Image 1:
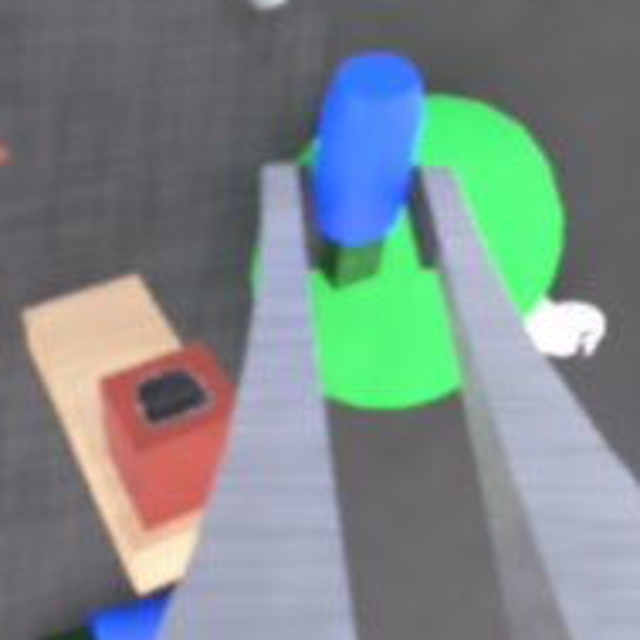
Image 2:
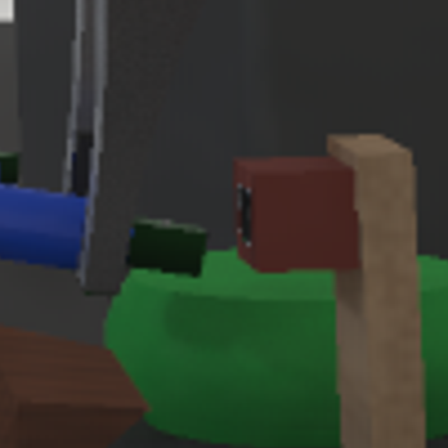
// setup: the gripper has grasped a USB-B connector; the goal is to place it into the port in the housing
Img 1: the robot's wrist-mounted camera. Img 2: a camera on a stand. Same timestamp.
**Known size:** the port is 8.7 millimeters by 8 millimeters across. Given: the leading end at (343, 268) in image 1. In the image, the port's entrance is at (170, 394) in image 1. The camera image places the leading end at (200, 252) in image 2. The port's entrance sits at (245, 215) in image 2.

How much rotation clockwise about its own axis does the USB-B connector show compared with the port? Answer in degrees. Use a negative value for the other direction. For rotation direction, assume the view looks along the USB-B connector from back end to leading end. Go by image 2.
-1

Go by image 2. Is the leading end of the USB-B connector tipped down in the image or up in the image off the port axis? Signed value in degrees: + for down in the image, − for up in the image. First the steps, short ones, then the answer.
Leading end at (200, 252)
20 mm back along its center line: (71, 232)
If it were straight, that would be at (70, 257)
The difference has a component of 24.8 px up in the image
At about 6.38 px/mm, that's 24.8 / 6.38 = 3.9 mm
Its back end leans asin(3.9 / 20) = 11° that way, so its leading end points down in the image
Answer: +11

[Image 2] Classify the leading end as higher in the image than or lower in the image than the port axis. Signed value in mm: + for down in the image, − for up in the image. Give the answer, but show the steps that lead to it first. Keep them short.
Leading end at (200, 252), port at (245, 215)
Gap along the axis ≈ 0.8 mm
Pushed straight in, it lands at (205, 252)
Its miss has a component of 35.5 px down in the image
Scale that way ≈ 6.58 px/mm
Offset = 35.5 / 6.58 = 5.4 mm
Answer: +5.4

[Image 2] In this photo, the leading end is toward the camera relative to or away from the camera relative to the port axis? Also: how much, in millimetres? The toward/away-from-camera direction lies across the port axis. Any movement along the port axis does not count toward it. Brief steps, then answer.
Image 2: leading end at (200, 252), port at (245, 215)
Image 1: leading end at (343, 268), port at (170, 394)
Let g be the gap along the axis, d the offset away from image 2's camera, and s the offset downward in image 2
s ≈ 5.4 mm
In image 2 it looks 7.2 mm out along the axis: 0.98 g + 0.18 d = 7.2
In image 1 it looks 28.1 mm across the axis (right is positive): 0.88 d - 0.47 s = 28.1
Solving: g = 1.0 mm, d = 34.8 mm
Answer: Away, 34.8 mm
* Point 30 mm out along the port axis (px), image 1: (154, 210)
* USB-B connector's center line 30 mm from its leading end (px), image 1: (370, 120)
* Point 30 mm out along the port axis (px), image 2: (39, 223)
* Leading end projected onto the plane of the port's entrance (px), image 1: (343, 272)
